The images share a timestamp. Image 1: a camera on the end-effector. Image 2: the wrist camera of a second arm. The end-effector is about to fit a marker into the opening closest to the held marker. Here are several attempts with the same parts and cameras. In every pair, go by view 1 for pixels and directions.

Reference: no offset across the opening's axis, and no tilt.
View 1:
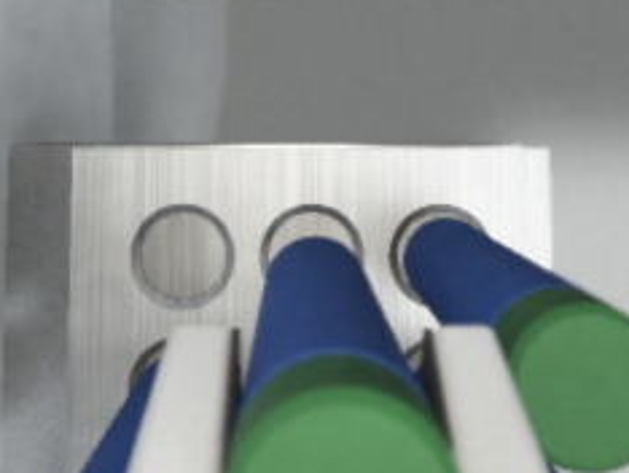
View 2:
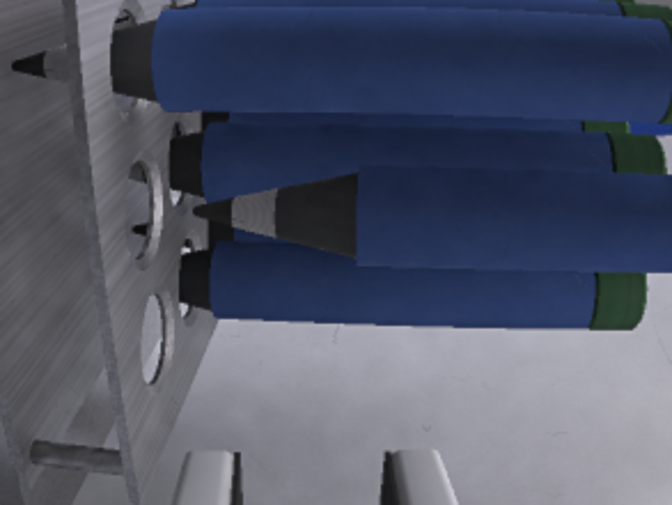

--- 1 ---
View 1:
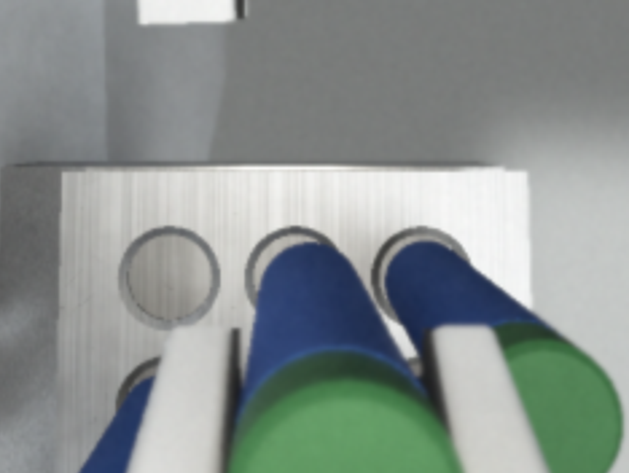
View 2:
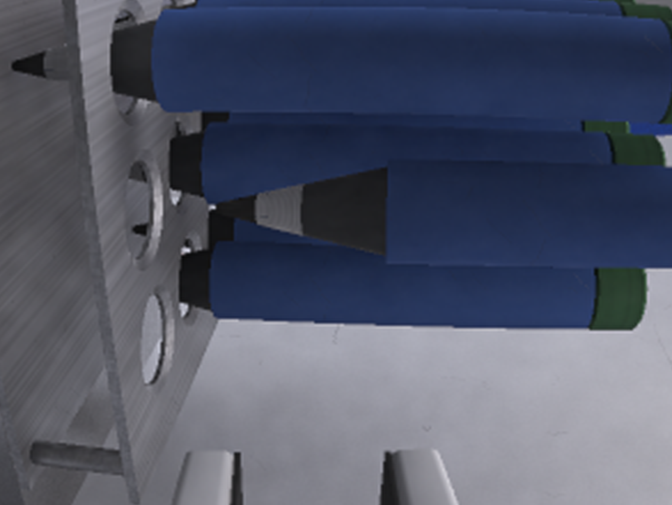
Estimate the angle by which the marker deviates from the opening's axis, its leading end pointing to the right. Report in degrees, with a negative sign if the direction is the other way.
-1
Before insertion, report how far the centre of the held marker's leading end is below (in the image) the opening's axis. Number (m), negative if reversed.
-0.0037
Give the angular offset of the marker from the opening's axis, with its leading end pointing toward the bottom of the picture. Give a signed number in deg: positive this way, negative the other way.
1
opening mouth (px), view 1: (295, 278)
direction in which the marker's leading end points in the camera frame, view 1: [-0.01, 0.11, 0.99]

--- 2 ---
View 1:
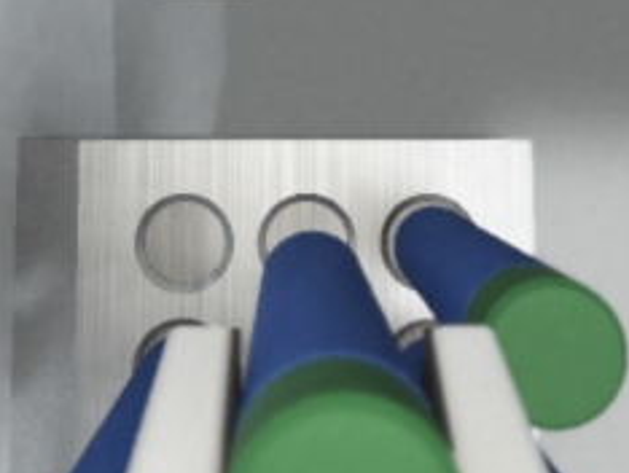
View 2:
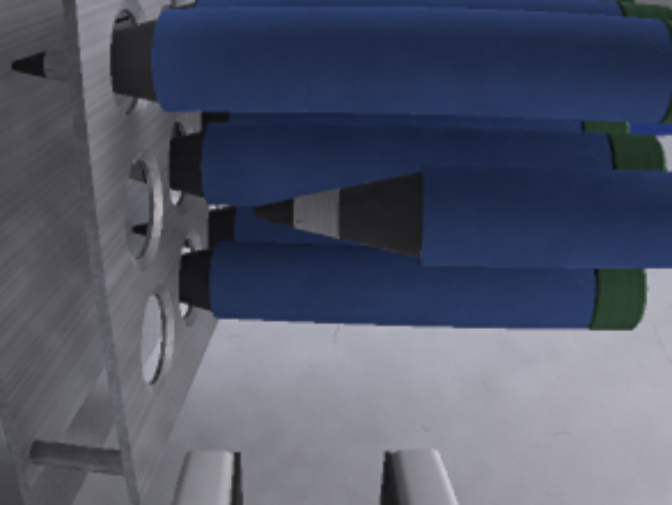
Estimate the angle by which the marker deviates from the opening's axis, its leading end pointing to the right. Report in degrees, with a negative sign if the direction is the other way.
0
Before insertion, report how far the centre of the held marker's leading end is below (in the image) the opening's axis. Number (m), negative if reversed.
0.0000
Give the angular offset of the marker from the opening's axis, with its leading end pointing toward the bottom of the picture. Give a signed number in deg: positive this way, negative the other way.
0
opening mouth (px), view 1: (306, 243)
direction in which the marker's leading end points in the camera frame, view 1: [-0.01, 0.09, 1.00]
